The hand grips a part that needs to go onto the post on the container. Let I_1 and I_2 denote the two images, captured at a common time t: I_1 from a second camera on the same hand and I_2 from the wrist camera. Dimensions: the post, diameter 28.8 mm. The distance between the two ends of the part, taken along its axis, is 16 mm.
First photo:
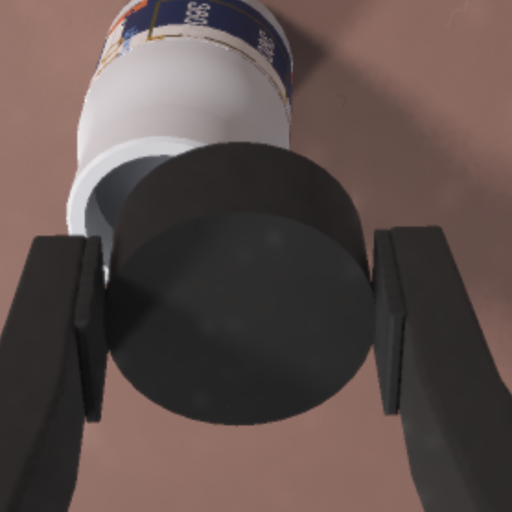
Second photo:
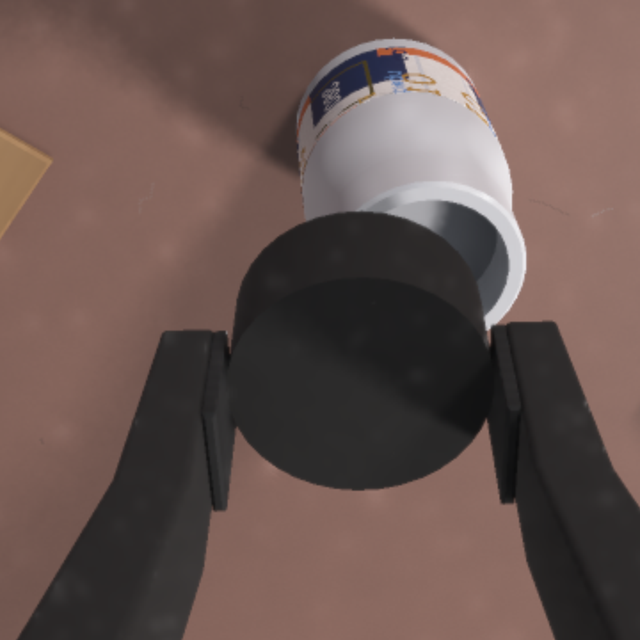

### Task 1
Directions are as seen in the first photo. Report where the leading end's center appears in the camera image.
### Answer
x=238, y=248
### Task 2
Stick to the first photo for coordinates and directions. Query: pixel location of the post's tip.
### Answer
x=167, y=226
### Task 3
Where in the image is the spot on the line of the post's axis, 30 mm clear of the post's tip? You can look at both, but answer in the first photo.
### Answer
x=141, y=368
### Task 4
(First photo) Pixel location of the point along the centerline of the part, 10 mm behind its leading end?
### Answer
x=239, y=294
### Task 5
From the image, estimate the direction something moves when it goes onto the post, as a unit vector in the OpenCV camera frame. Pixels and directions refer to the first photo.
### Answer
[0.06, -0.55, 0.83]
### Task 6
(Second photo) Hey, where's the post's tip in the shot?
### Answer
x=426, y=273
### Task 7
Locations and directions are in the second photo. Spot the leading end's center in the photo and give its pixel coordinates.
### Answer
x=358, y=317
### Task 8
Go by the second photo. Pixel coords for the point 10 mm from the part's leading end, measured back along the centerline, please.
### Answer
x=359, y=360
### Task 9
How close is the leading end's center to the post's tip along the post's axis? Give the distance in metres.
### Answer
0.007 m
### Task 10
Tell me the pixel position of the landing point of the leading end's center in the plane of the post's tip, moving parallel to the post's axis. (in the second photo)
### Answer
x=354, y=288
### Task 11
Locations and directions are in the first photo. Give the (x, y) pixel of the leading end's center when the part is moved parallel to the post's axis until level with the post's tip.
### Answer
x=241, y=217
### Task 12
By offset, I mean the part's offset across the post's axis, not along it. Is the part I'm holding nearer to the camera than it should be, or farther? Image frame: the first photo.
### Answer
It's nearer than it should be.
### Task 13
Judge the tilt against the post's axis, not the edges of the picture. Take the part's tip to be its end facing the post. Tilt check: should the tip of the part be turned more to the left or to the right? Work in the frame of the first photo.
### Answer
right
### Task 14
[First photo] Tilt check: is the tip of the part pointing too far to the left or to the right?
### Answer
left
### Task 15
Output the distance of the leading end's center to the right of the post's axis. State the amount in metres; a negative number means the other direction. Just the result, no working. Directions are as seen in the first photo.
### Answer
0.010
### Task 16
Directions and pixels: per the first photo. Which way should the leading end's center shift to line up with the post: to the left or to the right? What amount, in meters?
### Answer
0.010 m left
